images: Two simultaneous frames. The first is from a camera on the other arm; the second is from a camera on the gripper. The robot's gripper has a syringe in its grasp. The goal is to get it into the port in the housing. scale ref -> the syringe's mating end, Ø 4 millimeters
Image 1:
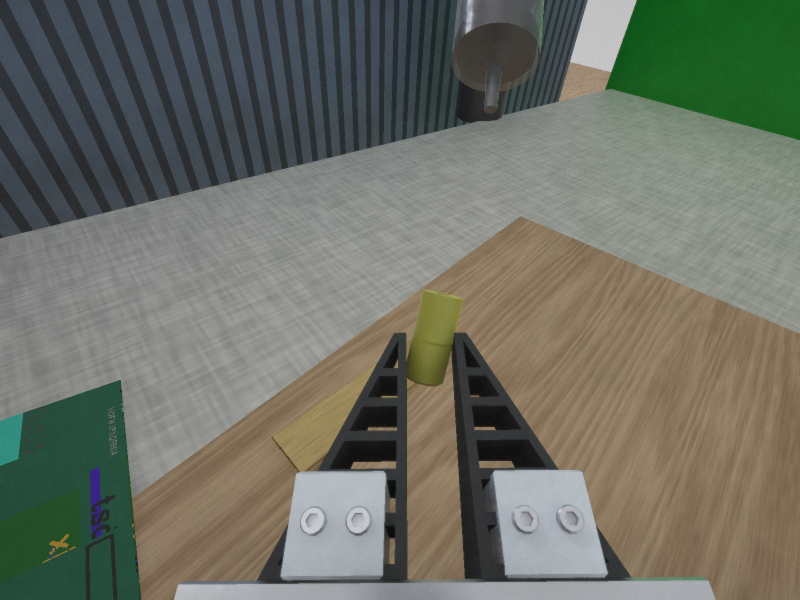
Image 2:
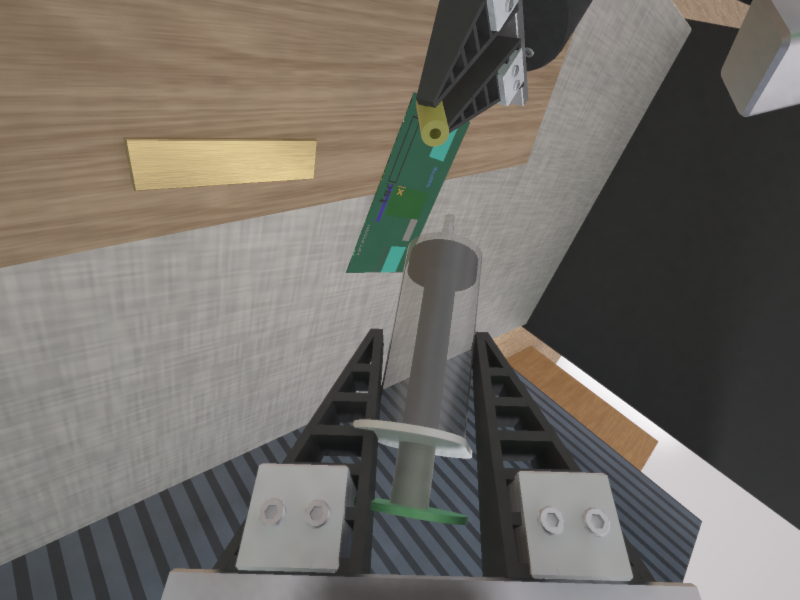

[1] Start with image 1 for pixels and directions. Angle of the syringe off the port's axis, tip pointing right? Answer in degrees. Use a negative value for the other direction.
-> 7
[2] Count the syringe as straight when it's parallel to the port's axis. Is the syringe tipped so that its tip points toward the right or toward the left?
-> Its tip points toward the right.
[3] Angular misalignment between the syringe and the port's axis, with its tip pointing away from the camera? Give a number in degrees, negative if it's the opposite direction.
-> -16
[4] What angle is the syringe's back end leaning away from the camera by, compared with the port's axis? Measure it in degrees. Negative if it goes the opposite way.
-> 16
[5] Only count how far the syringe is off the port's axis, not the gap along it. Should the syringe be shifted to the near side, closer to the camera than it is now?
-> Yes
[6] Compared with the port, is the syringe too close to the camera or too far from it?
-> Too far
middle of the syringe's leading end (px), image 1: (490, 109)
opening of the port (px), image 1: (443, 294)
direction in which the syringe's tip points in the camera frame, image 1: [-0.11, 0.98, -0.18]
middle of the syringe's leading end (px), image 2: (450, 216)
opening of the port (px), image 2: (435, 133)
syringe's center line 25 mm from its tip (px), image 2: (440, 285)
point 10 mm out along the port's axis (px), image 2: (438, 148)
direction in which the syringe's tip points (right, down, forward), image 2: [0.16, -0.90, 0.42]
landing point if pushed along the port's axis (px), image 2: (433, 132)
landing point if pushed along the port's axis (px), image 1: (446, 295)
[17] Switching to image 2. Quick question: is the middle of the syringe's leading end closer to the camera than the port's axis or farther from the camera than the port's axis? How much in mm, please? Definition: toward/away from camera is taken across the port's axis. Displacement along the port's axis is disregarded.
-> 0.9 mm closer
